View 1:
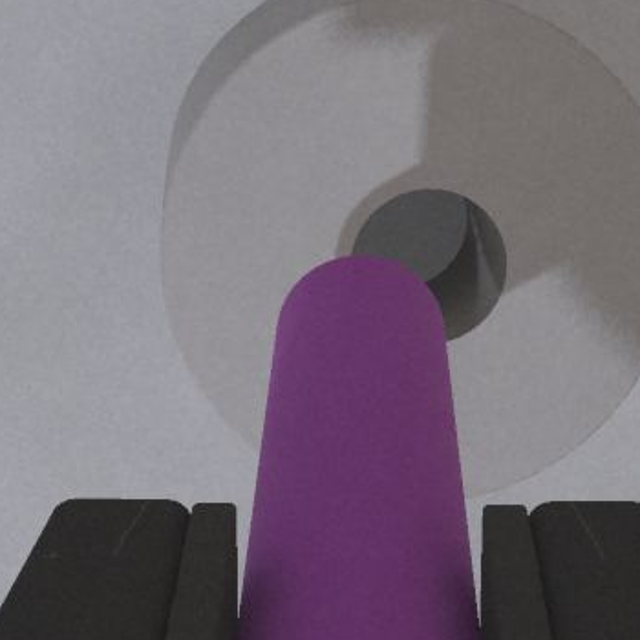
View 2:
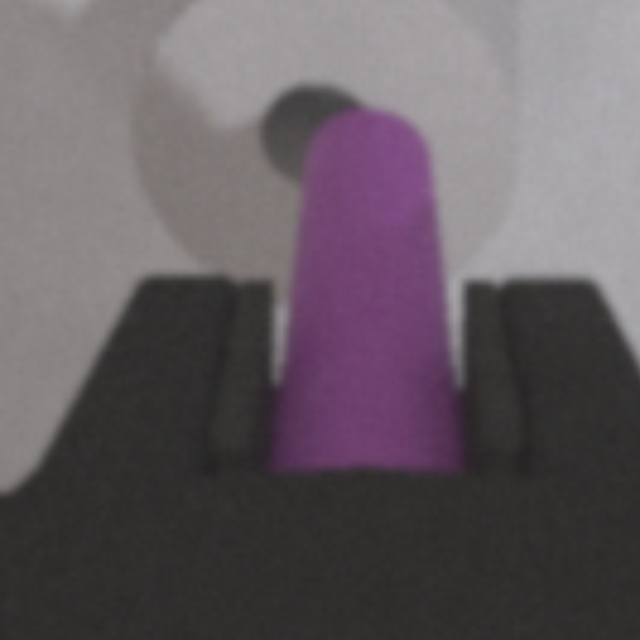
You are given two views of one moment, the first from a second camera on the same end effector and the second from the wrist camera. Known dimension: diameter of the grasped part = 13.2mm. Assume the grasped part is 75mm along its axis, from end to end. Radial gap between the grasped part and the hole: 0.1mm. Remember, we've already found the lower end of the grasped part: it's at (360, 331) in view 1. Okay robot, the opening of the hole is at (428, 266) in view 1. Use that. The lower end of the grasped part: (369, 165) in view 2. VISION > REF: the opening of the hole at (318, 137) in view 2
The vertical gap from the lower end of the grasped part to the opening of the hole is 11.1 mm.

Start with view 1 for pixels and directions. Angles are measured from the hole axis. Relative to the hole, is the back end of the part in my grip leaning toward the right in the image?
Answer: No

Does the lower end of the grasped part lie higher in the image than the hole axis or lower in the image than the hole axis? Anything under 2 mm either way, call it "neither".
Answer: Lower

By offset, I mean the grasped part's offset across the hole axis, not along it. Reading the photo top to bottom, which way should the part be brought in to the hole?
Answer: Toward the top

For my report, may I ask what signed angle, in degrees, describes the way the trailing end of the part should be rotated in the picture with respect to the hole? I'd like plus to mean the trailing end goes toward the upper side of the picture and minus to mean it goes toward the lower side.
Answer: +7°

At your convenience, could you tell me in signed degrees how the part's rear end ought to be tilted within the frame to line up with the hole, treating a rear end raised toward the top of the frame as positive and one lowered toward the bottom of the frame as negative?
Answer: +7°

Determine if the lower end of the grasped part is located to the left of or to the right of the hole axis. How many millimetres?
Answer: 6.8 mm left

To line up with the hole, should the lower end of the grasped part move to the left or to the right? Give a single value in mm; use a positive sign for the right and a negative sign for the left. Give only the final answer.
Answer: +6.8
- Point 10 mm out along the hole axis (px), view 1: (444, 291)
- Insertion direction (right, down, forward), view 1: [-0.10, -0.12, 0.99]
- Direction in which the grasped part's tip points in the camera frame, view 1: [-0.01, -0.25, 0.97]
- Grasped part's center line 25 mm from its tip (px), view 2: (368, 270)
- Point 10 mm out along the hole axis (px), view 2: (306, 181)
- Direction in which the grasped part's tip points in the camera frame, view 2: [-0.01, -0.25, 0.97]
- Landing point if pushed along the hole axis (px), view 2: (378, 117)
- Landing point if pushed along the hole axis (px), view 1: (349, 301)
